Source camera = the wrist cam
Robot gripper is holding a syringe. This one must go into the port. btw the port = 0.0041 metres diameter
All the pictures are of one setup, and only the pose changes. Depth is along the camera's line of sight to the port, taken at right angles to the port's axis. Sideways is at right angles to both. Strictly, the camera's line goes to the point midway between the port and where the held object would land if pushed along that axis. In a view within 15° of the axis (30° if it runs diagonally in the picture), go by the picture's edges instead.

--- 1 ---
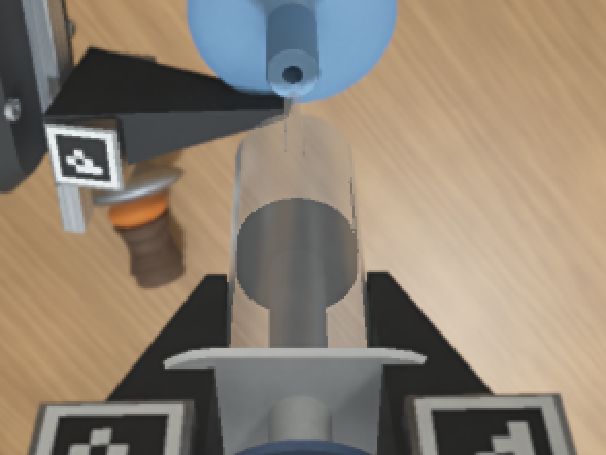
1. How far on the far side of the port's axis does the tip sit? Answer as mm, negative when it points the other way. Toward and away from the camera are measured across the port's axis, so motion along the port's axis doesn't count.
0.0

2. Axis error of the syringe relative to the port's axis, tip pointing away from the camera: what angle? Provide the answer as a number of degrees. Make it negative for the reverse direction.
0

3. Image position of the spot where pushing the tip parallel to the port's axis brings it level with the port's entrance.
(292, 75)

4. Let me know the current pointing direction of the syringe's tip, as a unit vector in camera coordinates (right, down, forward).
[-0.01, -0.67, 0.75]

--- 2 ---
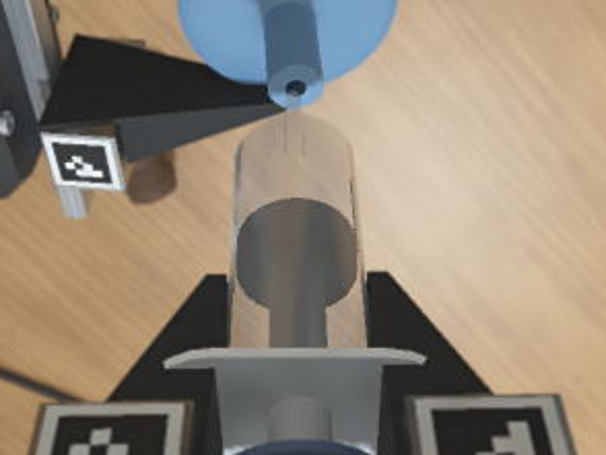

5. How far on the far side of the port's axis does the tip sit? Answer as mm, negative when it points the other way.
0.8

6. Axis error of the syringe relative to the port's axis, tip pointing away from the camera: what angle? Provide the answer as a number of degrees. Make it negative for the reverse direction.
10

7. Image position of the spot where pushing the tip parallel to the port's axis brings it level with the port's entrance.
(292, 92)

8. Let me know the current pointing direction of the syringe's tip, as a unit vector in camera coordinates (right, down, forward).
[-0.01, -0.67, 0.75]

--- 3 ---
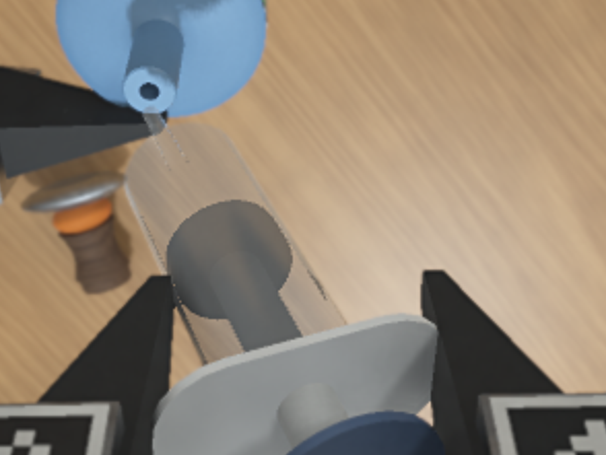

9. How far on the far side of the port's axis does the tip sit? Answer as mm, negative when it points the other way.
-2.5

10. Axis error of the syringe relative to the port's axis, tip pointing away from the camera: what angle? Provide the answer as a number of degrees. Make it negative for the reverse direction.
6

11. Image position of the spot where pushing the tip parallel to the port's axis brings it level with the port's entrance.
(155, 81)

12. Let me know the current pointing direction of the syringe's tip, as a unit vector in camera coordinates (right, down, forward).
[-0.36, -0.61, 0.71]

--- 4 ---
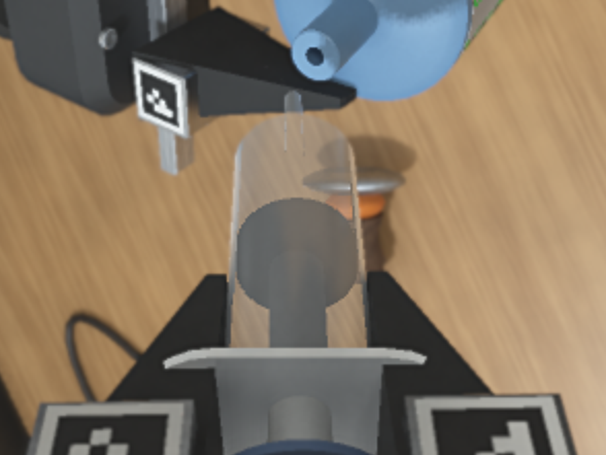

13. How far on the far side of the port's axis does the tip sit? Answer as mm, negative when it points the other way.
0.7

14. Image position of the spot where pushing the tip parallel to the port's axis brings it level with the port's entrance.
(322, 68)

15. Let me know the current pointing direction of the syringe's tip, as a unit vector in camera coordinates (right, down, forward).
[-0.01, -0.67, 0.75]

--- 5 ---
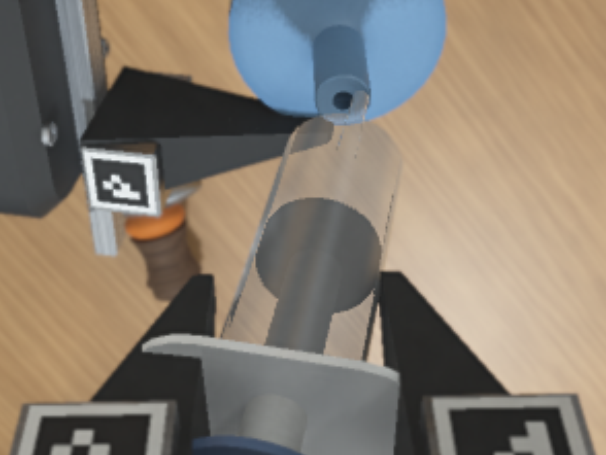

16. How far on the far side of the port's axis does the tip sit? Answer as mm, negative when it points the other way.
-0.6

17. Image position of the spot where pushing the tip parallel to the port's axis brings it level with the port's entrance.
(360, 95)

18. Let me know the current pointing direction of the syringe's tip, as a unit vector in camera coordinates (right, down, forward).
[0.20, -0.66, 0.72]
